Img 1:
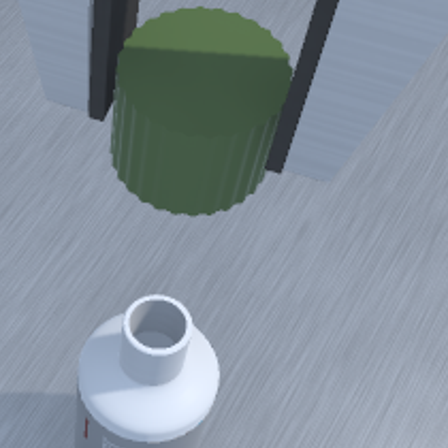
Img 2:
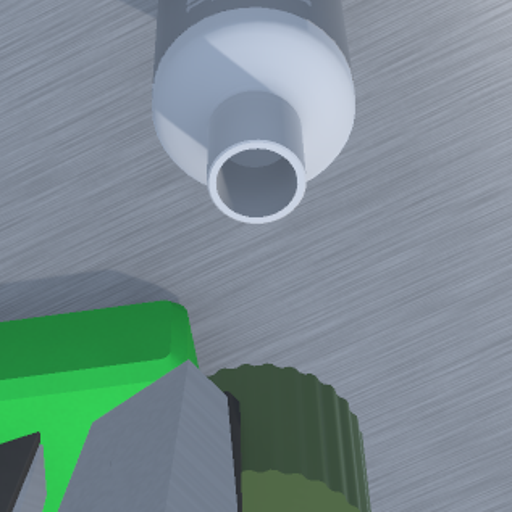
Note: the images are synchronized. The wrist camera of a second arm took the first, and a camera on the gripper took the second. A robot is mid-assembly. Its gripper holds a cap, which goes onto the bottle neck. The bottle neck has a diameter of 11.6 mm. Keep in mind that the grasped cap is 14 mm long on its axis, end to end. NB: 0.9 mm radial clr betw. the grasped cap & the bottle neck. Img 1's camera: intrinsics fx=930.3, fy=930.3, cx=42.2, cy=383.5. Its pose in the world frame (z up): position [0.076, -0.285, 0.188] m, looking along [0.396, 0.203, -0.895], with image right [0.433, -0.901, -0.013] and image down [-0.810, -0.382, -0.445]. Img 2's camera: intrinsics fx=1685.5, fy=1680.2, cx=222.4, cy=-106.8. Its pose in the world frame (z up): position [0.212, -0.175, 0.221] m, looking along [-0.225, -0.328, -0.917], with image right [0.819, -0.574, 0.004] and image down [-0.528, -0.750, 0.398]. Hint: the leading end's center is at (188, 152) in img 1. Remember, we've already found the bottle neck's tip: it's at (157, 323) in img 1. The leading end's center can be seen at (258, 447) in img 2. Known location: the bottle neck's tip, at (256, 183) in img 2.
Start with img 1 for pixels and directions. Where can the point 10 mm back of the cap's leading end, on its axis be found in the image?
(200, 93)
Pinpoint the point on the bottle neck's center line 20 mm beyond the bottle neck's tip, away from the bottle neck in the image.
(171, 255)
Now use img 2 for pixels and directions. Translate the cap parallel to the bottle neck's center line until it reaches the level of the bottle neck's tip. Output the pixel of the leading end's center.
(249, 186)
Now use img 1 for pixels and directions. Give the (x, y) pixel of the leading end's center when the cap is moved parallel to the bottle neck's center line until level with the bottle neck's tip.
(155, 328)
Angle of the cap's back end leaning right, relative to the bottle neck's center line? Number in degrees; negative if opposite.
0
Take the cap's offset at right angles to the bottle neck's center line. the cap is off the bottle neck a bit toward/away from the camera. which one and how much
toward, 1 mm
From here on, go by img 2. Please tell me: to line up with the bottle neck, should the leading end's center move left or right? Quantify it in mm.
Right, 1 mm
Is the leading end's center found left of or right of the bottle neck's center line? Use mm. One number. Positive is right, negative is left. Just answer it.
-1
